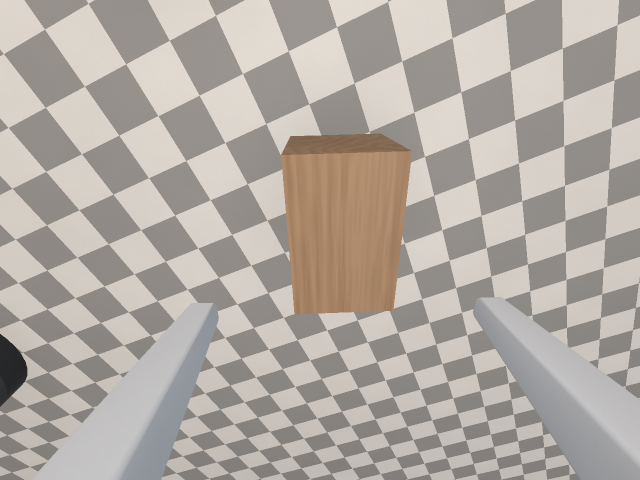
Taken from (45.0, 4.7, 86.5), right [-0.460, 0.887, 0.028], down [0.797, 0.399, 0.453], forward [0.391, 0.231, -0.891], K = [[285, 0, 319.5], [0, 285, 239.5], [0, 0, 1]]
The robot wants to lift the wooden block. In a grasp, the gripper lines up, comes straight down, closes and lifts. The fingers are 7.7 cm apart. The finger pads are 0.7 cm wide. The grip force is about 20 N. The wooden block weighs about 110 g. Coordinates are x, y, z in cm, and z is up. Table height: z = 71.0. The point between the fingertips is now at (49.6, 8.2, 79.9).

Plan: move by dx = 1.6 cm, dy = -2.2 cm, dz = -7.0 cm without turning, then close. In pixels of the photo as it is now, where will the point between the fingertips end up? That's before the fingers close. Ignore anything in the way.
(279, 225)

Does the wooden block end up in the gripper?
No

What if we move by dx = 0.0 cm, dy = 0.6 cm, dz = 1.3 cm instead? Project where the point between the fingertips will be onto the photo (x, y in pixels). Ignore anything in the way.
(373, 349)

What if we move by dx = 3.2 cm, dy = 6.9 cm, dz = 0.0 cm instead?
(457, 424)

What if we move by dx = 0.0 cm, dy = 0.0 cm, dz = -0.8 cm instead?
(345, 291)

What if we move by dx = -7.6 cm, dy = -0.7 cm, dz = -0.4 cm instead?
(503, 18)

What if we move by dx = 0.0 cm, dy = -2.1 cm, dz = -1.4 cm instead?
(287, 257)

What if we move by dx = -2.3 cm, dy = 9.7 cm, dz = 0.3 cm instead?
(633, 366)

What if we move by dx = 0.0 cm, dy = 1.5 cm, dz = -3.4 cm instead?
(370, 265)

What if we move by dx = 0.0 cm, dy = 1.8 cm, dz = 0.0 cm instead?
(398, 328)
